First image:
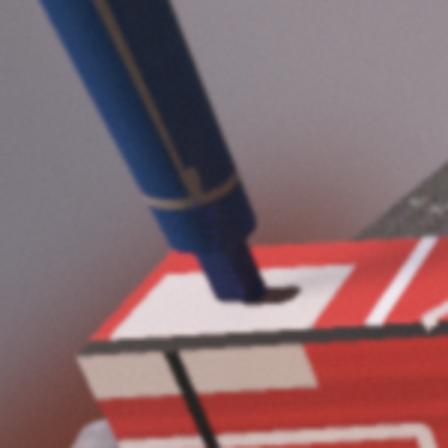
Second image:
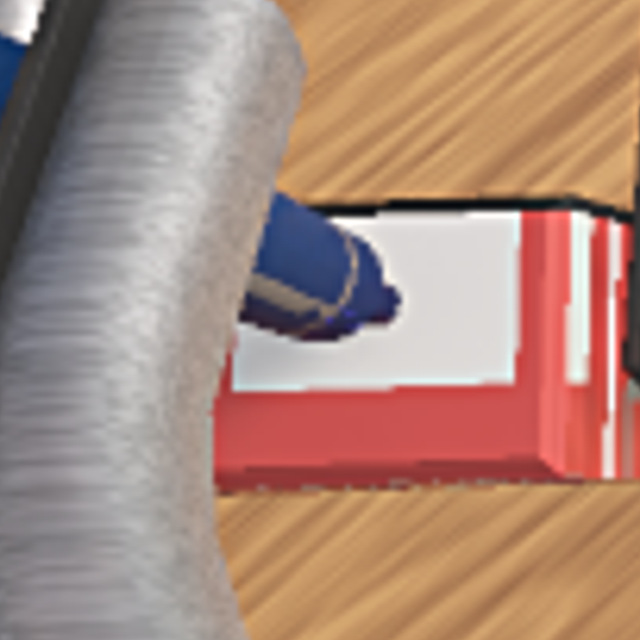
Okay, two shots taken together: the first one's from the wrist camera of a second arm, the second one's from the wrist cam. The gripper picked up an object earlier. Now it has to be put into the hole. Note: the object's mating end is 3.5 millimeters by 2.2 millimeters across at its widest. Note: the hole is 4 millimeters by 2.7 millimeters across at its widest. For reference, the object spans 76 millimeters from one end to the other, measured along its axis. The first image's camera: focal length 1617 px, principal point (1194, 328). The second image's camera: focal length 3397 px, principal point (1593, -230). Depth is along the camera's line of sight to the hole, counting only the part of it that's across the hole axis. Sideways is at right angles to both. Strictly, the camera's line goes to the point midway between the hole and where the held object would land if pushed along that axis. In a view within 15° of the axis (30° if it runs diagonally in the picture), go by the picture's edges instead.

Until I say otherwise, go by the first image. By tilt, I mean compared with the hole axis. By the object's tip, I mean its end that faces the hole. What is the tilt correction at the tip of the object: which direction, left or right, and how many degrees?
Left, 2°
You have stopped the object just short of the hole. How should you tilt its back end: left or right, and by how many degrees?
Right, 2°
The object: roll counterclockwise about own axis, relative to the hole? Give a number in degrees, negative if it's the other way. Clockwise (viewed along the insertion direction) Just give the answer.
-6
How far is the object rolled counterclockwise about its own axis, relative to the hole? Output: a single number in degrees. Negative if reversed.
-6
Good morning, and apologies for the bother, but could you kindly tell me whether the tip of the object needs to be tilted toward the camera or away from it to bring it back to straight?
Toward
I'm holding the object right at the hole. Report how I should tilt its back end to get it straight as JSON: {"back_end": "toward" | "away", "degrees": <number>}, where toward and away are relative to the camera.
{"back_end": "away", "degrees": 6}
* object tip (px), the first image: (242, 294)
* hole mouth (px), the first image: (271, 295)
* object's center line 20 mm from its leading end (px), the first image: (131, 53)
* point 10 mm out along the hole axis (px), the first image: (223, 174)
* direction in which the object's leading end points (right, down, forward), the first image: [0.00, 0.78, 0.63]
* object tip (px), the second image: (366, 304)
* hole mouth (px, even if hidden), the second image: (328, 308)
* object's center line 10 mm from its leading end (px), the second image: (289, 271)
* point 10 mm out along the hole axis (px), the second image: (253, 298)
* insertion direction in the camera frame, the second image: [-0.01, 0.21, 0.98]
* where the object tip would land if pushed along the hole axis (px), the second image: (368, 305)
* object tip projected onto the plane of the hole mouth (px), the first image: (243, 298)
